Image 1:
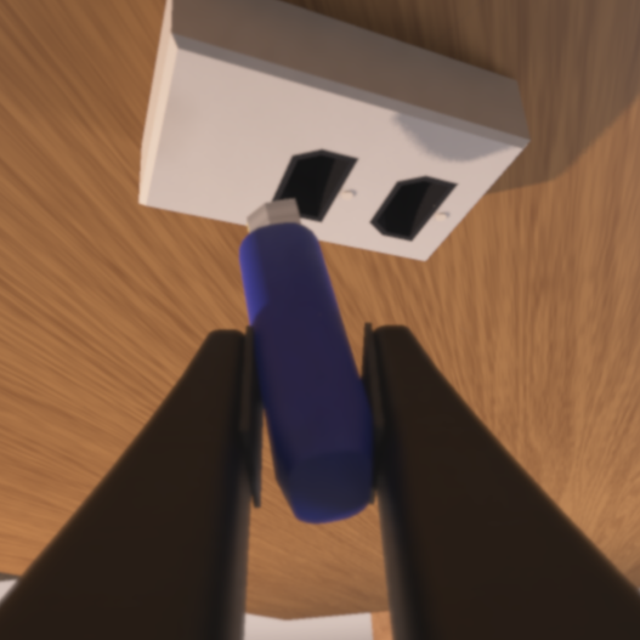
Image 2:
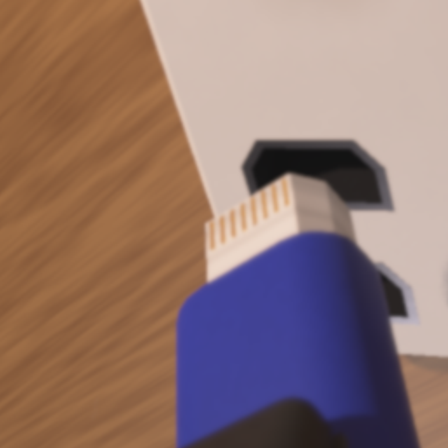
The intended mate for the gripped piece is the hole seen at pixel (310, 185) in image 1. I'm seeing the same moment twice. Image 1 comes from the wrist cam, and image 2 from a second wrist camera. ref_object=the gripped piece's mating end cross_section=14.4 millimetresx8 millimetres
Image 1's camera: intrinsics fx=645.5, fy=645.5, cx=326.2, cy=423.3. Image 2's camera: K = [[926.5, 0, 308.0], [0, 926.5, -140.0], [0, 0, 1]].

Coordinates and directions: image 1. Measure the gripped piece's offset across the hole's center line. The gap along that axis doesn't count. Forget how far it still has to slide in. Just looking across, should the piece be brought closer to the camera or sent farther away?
farther away
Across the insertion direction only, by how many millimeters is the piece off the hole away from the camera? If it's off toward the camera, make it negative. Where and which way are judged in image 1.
-2 mm
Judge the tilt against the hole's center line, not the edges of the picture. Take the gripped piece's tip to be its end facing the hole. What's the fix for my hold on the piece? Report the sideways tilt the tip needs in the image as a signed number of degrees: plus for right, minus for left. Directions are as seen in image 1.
7°
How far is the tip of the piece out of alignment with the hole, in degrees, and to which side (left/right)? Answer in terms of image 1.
7 degrees, left
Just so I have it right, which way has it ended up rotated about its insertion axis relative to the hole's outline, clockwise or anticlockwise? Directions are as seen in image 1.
Anticlockwise
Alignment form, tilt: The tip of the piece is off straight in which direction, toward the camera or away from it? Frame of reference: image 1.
The tip is off straight by 18° away from the camera.
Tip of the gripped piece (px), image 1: (273, 239)
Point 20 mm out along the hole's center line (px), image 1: (317, 280)
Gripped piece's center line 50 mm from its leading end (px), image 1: (329, 481)
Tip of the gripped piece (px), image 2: (269, 220)
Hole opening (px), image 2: (313, 175)
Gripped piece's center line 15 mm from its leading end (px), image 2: (284, 352)
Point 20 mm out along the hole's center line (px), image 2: (272, 330)
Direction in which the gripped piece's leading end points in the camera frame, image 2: [-0.13, -0.41, 0.90]
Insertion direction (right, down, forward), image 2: [0.21, -0.47, 0.86]
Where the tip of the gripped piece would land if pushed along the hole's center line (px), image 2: (297, 128)
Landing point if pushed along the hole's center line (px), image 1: (271, 178)
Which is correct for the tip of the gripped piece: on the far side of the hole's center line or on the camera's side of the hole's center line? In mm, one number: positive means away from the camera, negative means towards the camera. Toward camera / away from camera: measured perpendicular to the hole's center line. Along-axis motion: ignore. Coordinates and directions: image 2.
-6
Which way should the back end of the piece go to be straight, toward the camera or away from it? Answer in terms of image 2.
Away from the camera, by 8°.
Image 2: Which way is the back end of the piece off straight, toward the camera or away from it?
Toward the camera, by 8°.
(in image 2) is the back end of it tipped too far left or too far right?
right
